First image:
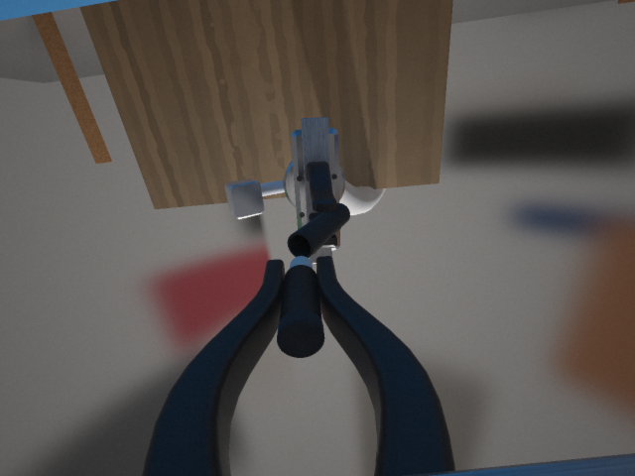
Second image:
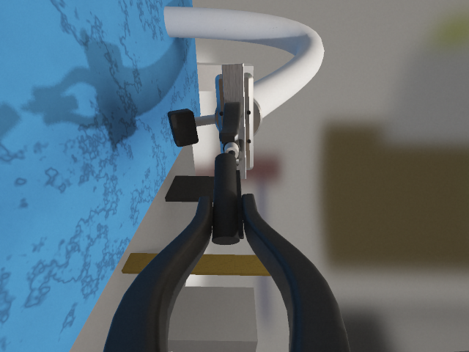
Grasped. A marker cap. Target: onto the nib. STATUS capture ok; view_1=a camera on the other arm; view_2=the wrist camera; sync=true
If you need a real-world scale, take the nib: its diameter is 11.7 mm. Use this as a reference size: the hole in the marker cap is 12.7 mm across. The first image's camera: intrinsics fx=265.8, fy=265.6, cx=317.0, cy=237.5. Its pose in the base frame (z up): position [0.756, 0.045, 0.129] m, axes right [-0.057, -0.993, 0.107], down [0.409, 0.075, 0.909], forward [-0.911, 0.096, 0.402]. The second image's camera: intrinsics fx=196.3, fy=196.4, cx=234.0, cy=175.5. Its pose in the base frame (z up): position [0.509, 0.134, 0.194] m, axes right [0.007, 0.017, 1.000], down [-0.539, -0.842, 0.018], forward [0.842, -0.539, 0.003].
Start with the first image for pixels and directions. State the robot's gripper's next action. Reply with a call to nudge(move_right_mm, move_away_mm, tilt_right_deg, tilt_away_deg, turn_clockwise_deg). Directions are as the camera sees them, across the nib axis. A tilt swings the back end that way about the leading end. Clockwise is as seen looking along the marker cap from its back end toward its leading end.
nudge(0.7, 4.6, -29, 4, 0)
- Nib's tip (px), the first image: (301, 258)
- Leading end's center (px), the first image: (299, 246)
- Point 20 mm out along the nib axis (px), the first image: (301, 243)
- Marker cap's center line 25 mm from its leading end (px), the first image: (320, 229)
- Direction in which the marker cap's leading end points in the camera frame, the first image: [-0.43, 0.37, -0.82]
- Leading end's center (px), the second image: (225, 159)
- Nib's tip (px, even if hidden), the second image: (231, 157)
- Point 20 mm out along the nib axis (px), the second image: (232, 168)
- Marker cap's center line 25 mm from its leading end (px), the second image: (225, 189)
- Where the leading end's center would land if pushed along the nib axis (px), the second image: (225, 157)
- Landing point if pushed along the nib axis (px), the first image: (299, 250)
